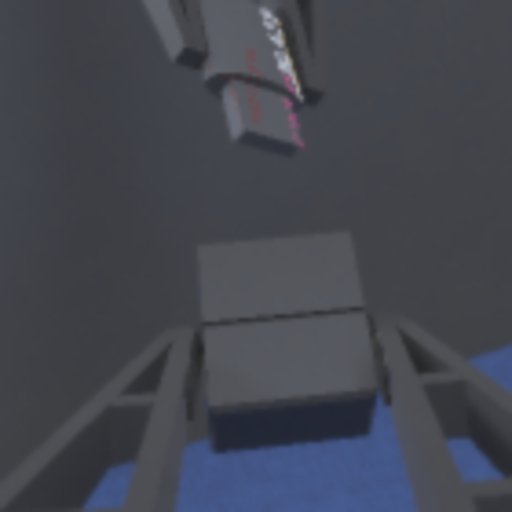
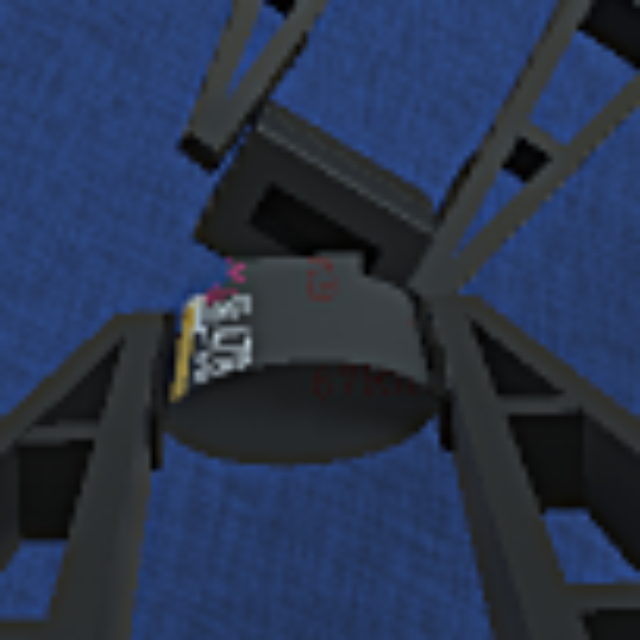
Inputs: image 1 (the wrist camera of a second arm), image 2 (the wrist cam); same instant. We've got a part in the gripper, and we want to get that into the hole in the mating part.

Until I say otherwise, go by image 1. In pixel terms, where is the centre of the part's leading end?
[268, 143]
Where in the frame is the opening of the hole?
[273, 261]
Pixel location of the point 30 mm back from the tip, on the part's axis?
[236, 19]
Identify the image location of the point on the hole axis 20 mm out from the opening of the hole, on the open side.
[259, 150]
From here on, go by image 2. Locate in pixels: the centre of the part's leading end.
[294, 274]
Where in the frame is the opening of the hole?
[314, 237]
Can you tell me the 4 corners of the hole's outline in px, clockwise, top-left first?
[270, 181], [383, 250], [358, 293], [245, 224]
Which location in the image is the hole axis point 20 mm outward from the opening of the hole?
[309, 281]
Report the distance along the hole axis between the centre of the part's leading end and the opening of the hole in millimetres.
21.1 mm
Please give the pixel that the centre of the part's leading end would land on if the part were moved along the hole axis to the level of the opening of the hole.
[302, 228]
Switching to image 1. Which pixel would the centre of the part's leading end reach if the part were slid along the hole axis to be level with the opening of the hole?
[283, 259]
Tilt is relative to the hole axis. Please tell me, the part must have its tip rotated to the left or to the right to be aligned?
To the left.
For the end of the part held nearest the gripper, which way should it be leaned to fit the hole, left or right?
right
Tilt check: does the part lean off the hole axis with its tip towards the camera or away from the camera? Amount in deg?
Towards, 3 deg
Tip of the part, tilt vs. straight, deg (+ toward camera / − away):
3°
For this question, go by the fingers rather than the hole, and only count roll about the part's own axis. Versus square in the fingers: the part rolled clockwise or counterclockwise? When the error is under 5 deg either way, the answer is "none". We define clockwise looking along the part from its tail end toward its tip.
none
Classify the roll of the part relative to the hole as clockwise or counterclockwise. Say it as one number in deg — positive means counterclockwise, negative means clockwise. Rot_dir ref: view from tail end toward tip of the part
33
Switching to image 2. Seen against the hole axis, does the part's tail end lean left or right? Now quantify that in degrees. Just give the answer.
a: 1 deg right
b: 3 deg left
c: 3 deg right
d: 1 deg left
c
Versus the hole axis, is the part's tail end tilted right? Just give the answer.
Yes
